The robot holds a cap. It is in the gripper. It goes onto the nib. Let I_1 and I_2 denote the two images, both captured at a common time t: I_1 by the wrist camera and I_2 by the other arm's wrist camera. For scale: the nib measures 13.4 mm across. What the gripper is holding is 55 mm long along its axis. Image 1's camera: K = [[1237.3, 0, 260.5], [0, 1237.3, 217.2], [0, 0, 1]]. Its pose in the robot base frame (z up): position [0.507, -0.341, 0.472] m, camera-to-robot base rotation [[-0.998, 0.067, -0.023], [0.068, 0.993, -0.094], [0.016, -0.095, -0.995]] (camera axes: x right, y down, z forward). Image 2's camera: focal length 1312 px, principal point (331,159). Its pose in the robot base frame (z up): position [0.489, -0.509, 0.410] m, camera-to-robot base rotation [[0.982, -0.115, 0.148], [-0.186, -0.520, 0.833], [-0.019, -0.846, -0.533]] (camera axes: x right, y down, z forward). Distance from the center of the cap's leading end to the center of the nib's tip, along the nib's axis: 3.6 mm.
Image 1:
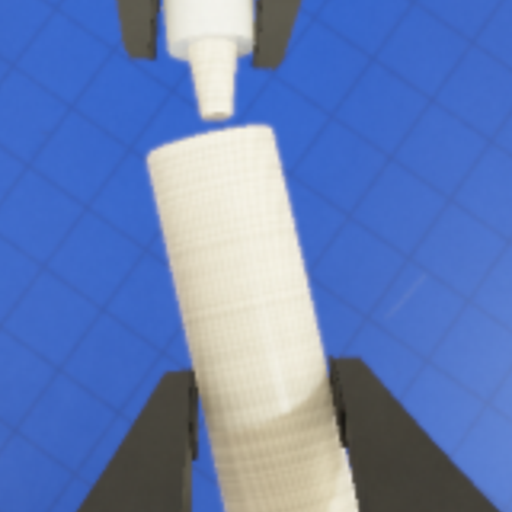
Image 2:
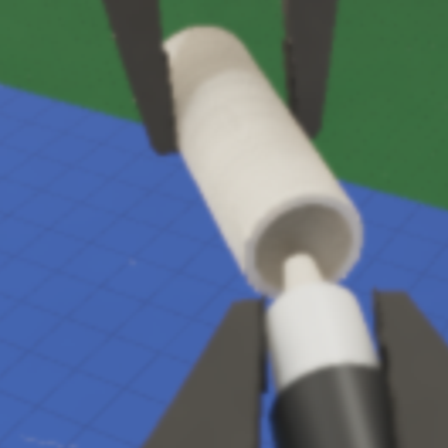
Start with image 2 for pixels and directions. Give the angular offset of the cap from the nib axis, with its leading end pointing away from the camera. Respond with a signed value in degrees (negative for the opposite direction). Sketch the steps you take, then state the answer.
Leading end at (303,248)
50 mm back along its center line: (207,86)
If it were straight, that would be at (251,48)
The difference has a component of 23.0 px away from the camera
At about 5.06 px/mm, that's 23.0 / 5.06 = 4.5 mm
Its back end leans asin(4.5 / 50) = 5° that way, so its leading end points toward the camera
So: -5

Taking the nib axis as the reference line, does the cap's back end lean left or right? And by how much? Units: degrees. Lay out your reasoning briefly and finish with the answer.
Leading end at (303,248)
50 mm back along its center line: (207,86)
If it were straight, that would be at (251,48)
The difference has a component of 52.6 px left
At about 6.09 px/mm, that's 52.6 / 6.09 = 8.6 mm
Its back end leans asin(8.6 / 50) = 10° that way, so its leading end points right
So: left, 10 degrees

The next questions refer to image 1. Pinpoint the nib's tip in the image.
(216,116)

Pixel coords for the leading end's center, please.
(209,142)

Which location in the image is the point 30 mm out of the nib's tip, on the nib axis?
(230,336)

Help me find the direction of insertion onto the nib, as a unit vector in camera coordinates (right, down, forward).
[-0.07, -0.98, 0.19]

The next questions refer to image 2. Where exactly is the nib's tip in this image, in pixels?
(299,267)

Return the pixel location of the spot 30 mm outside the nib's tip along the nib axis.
(265,133)

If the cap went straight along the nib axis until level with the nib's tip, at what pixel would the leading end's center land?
(308,266)

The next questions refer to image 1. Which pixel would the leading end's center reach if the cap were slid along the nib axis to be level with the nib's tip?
(207,117)

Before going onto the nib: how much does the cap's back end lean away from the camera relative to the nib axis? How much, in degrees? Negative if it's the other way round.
7

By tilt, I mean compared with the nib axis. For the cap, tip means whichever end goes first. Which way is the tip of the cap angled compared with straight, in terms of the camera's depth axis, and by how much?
Toward the camera, 7°
